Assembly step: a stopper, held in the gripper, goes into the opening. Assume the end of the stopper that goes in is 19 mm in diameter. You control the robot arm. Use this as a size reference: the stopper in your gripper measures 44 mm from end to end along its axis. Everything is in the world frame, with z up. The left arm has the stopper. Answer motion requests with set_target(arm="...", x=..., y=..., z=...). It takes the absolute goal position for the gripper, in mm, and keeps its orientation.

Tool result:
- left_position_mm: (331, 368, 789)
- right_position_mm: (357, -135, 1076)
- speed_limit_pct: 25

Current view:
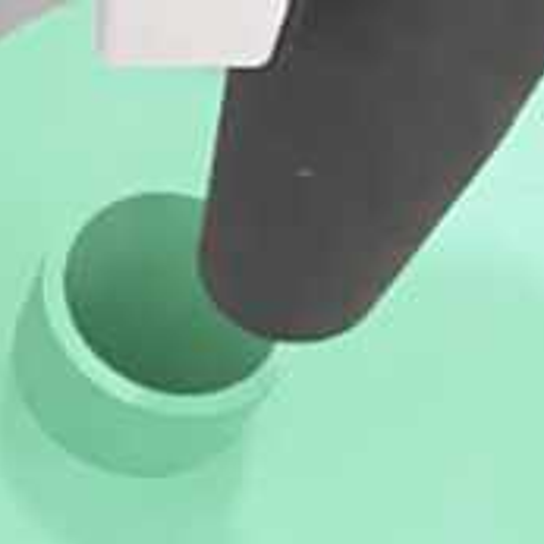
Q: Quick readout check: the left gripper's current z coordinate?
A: 789 mm
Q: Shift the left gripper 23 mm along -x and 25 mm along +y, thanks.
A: set_target(arm="left", x=308, y=393, z=789)
